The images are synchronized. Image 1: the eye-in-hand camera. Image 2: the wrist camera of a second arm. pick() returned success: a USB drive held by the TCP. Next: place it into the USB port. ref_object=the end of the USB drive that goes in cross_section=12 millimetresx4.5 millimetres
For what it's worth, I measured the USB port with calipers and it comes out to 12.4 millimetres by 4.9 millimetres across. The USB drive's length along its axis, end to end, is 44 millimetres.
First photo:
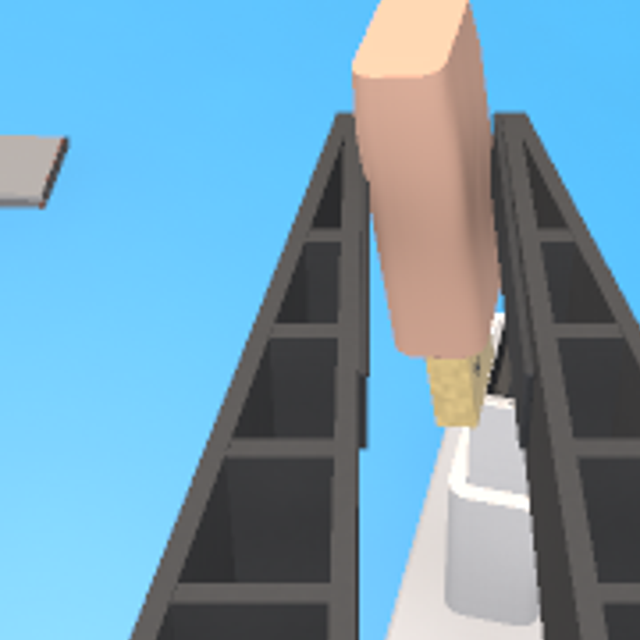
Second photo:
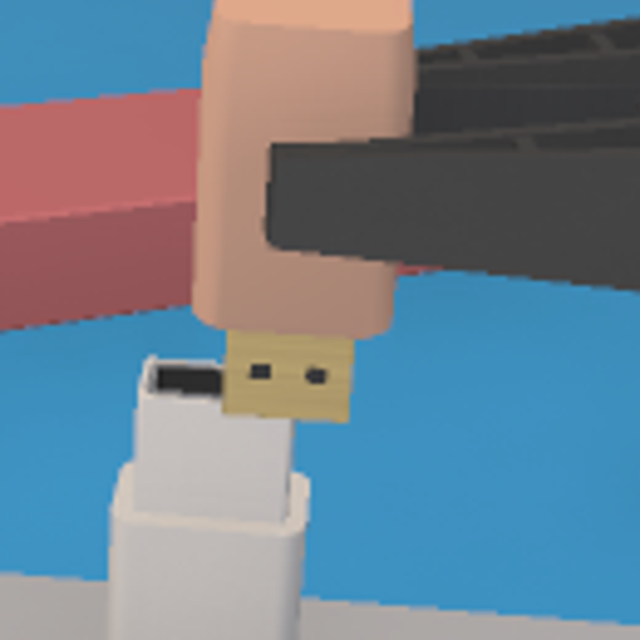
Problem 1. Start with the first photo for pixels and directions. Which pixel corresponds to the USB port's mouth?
(516, 360)

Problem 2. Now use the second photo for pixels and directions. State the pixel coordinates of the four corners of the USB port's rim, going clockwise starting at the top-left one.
(159, 365), (284, 376), (280, 401), (153, 390)

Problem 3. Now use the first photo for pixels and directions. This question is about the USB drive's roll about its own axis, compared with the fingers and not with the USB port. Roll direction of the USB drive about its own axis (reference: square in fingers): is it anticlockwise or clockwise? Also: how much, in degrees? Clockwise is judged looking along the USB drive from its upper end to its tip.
13° clockwise

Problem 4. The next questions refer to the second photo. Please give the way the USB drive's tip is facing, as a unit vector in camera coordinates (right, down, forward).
[-0.08, 0.85, 0.52]

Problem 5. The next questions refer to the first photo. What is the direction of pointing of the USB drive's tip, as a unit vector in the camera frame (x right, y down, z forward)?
[0.15, 0.83, 0.54]

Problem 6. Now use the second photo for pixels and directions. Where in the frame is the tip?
(286, 405)

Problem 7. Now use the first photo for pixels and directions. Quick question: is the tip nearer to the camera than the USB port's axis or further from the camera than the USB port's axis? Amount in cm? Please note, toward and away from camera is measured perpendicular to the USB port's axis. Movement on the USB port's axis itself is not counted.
0.6 cm nearer

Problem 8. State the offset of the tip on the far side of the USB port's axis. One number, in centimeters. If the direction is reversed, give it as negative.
-0.6

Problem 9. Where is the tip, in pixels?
(466, 389)

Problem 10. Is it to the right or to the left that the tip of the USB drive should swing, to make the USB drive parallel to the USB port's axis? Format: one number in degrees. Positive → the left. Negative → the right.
9

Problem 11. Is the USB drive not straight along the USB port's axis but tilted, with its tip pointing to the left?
no

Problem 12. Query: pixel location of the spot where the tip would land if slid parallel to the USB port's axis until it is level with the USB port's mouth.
(465, 395)

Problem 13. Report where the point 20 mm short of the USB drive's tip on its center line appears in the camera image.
(443, 242)

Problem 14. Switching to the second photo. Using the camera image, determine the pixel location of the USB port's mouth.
(219, 383)

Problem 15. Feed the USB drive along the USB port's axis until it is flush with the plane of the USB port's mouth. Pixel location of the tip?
(285, 412)

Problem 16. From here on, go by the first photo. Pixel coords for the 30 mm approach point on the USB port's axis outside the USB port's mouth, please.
(533, 138)

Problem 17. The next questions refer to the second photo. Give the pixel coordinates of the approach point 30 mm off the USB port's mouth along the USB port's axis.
(237, 101)

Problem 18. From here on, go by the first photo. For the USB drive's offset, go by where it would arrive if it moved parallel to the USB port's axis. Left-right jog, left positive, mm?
-5 mm
